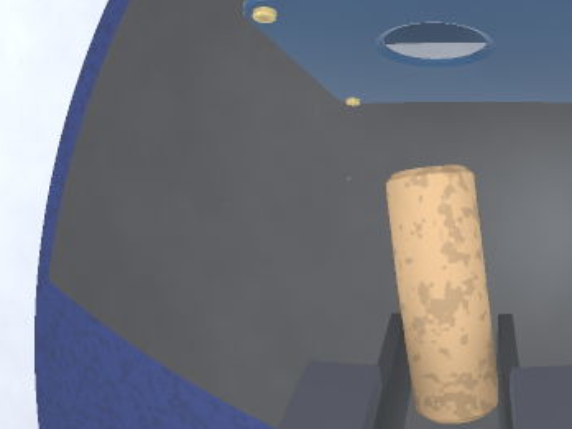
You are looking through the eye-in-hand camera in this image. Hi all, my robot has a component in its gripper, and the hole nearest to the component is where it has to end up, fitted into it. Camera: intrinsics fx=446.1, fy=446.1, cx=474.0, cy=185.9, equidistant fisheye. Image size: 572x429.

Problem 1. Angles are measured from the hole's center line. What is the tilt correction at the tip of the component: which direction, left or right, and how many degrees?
Right, 7°
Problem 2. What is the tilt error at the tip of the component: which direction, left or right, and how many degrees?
Left, 7°
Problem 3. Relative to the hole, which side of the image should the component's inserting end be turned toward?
Right
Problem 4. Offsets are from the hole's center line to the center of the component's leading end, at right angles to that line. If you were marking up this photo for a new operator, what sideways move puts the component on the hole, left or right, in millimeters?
Right, 1 mm
